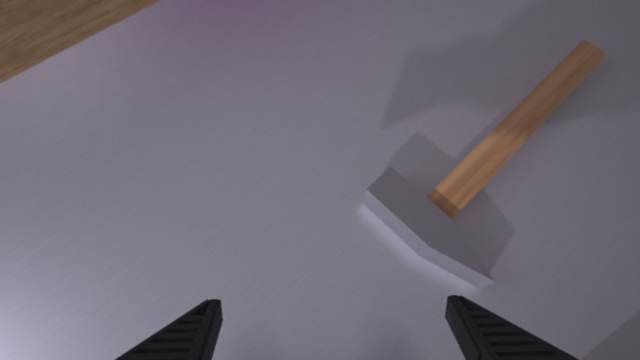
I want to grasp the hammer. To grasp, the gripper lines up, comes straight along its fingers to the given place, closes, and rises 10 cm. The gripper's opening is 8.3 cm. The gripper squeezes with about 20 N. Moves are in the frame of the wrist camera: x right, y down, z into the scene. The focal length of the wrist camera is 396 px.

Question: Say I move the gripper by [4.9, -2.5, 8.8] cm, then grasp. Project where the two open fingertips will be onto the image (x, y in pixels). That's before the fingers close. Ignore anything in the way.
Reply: [342, 217] and [481, 216]

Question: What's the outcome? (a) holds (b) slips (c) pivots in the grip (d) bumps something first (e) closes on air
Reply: a

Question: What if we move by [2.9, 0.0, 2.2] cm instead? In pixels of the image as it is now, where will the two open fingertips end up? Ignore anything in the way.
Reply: [303, 292] and [496, 289]

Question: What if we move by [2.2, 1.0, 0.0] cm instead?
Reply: [281, 336] and [504, 331]

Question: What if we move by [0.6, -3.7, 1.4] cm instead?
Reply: [246, 205] and [450, 204]
